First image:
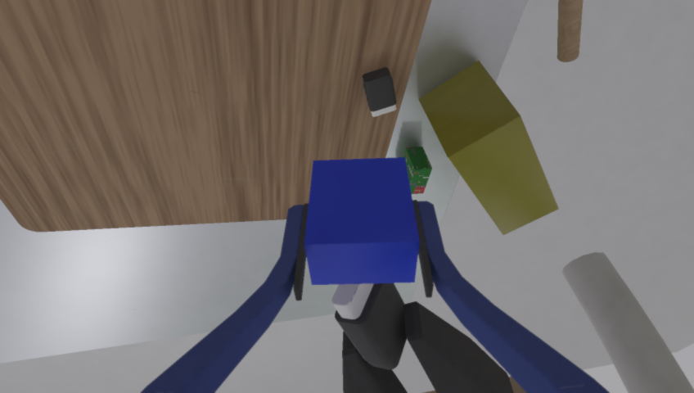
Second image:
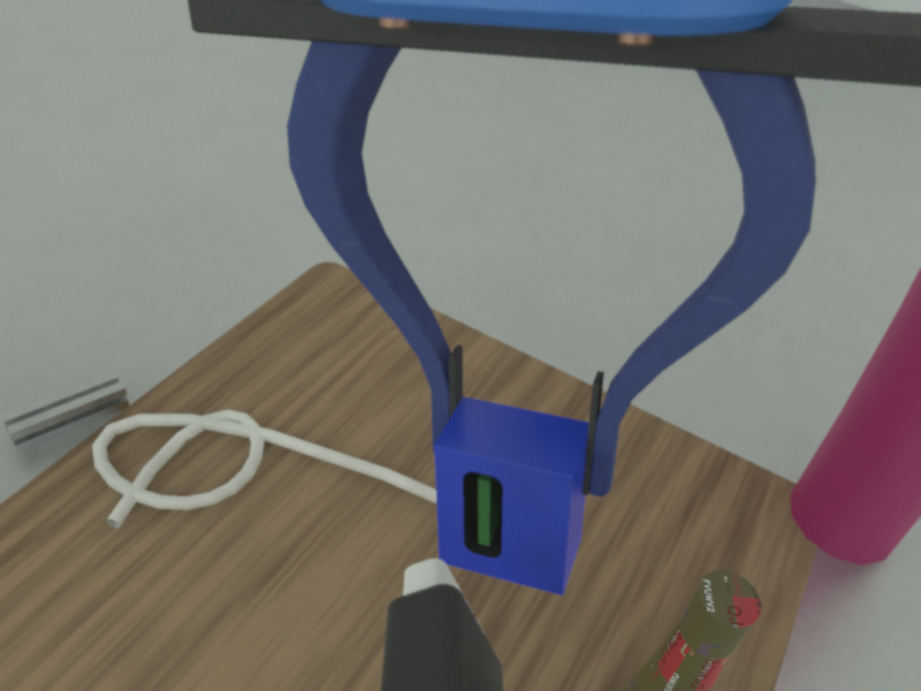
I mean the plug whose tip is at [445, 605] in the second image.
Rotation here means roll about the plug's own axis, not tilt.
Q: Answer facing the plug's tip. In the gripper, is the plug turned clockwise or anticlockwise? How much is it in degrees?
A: 23 degrees clockwise

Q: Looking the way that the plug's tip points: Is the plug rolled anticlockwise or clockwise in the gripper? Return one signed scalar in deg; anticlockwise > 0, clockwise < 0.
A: 23
